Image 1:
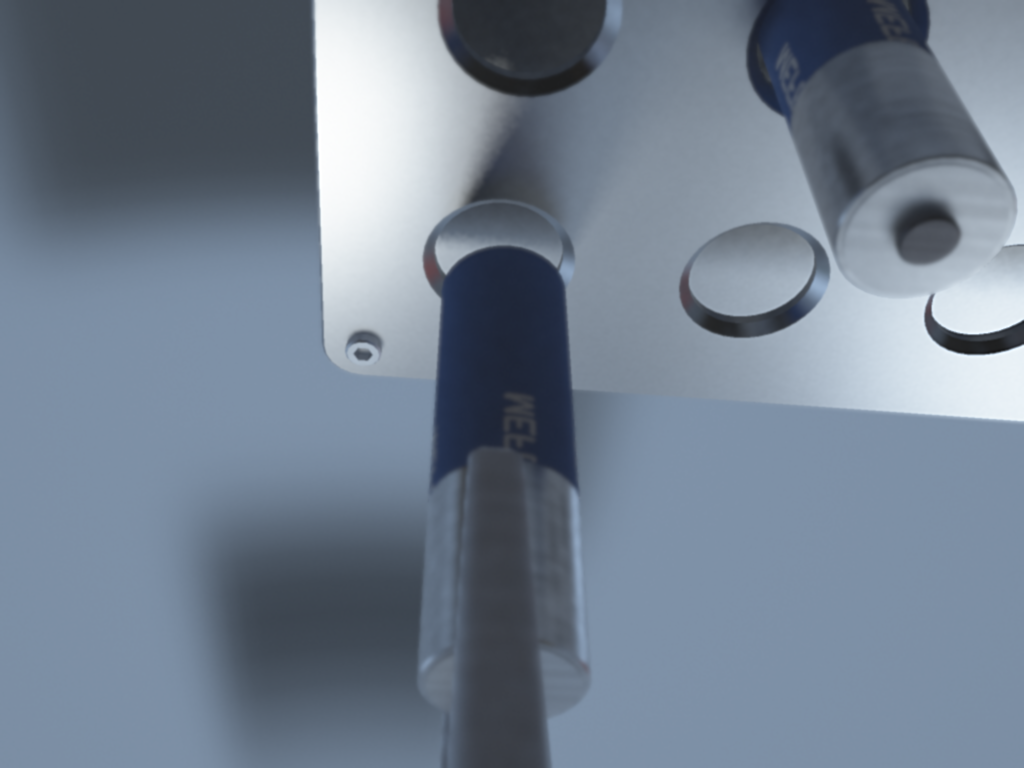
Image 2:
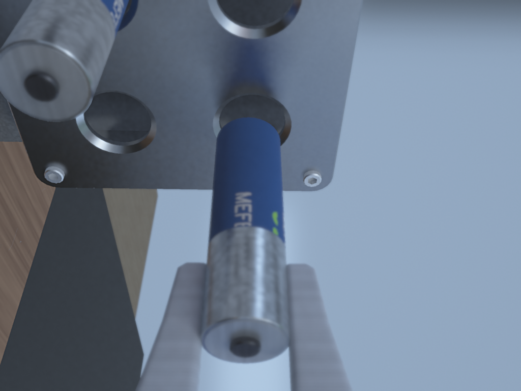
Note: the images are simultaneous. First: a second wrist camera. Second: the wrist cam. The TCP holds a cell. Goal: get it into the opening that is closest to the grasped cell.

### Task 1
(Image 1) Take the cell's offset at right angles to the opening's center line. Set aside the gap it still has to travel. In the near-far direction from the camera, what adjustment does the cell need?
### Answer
Move it farther from the camera.
